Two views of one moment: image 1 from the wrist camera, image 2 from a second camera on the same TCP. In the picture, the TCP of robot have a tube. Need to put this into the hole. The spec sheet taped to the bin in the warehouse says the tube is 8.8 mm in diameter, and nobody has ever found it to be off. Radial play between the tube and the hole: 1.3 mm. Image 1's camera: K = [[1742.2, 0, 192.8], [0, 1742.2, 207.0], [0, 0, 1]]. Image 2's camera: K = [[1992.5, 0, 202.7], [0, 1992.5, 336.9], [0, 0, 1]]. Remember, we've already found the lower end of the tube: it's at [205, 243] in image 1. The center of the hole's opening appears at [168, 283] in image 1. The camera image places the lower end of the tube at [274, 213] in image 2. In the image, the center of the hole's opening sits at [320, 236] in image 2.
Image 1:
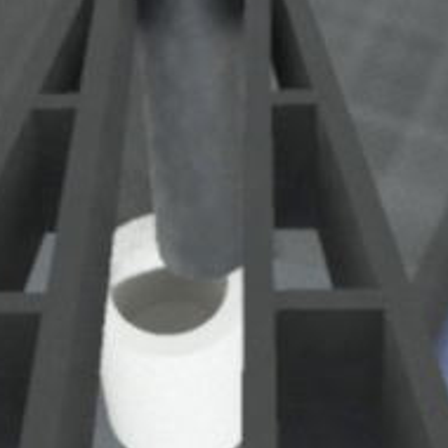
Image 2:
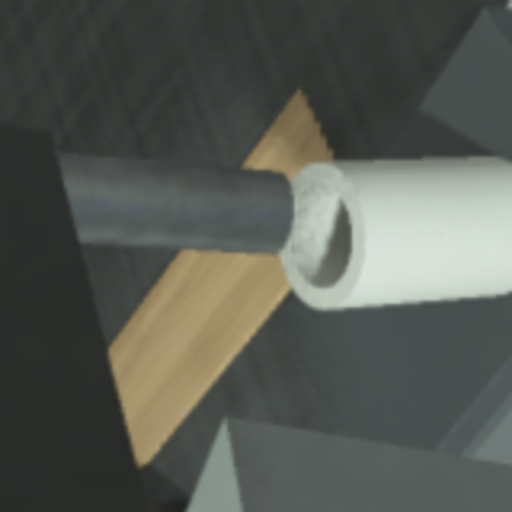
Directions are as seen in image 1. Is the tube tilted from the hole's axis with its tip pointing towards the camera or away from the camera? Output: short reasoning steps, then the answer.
If it were straight, the tube would be seen about 32° from end-on
It's seen about 42° from end-on
Its tail end leans 42 - 32 = 10° away from the camera, so its tip points towards the camera
=> Towards
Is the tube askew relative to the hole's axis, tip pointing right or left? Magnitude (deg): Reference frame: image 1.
1° left
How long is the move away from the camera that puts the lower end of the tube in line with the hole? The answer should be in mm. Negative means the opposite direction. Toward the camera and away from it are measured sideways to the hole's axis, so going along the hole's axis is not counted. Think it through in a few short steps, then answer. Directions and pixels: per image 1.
Image 1: tip at [205, 243], hole at [168, 283]
Image 2: tip at [274, 213], hole at [320, 236]
Let g be the gap along the axis, d the offset away from image 1's camera, and s the offset to the right in image 1
s ≈ 3.7 mm
In image 1 it looks 3.2 mm out along the axis: 0.51 g + 0.86 d - 0.02 s = 3.2
In image 2 it looks 4.6 mm out along the axis: 0.8 g + 0.5 d - 0.33 s = 4.6
Solving: g = 7.8 mm, d = -0.8 mm
=> 0.8
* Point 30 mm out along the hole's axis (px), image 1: [147, 95]
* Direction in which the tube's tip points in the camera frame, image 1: [0.04, 0.68, 0.73]
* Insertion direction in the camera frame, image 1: [0.04, 0.54, 0.84]
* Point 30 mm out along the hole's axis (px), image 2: [78, 250]
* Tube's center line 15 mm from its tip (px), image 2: [143, 203]
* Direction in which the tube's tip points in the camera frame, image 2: [0.91, 0.04, 0.42]
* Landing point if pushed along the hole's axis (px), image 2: [333, 210]
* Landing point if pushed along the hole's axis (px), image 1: [208, 286]
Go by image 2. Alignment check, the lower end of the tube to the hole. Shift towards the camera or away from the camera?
Away
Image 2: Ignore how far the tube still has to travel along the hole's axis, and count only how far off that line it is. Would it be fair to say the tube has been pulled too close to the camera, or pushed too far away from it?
pulled
